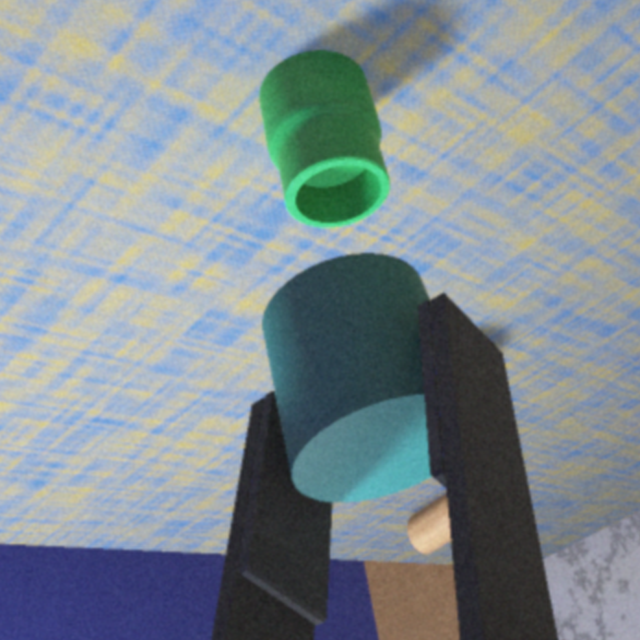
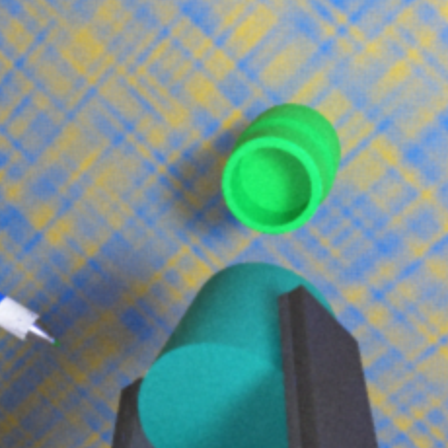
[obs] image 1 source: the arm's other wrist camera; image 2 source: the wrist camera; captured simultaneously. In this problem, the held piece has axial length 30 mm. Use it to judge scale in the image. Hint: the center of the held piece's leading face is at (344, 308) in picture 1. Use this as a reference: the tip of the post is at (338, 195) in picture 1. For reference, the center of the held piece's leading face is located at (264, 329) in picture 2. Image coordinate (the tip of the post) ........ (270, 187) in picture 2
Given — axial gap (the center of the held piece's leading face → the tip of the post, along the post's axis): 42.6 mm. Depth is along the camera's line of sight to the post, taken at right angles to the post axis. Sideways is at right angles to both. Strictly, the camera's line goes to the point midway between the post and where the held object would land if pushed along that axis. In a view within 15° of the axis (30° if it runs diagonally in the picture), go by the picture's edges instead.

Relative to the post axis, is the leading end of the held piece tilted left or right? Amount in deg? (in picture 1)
left, 4°
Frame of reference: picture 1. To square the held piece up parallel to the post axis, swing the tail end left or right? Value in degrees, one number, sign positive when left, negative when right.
4
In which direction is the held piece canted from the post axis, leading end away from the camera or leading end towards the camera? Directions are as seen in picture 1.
away
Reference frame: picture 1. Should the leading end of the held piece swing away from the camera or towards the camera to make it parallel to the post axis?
towards
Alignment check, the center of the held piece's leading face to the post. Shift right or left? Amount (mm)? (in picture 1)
right, 4.4 mm
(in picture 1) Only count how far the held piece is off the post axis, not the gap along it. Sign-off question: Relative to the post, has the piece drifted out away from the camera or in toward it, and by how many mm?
In toward the camera, 18.5 mm
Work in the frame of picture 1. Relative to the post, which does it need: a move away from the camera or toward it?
away
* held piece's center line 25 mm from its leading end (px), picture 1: (380, 426)
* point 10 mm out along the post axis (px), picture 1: (346, 227)
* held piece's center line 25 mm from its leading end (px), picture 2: (231, 406)
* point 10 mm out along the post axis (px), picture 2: (263, 198)
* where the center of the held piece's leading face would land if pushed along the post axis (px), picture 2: (293, 253)
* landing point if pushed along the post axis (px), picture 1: (309, 150)
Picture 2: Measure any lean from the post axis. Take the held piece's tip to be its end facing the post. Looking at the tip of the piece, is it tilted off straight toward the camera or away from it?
Toward
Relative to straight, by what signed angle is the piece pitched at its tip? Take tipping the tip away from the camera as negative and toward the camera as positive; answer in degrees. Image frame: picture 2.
+6°
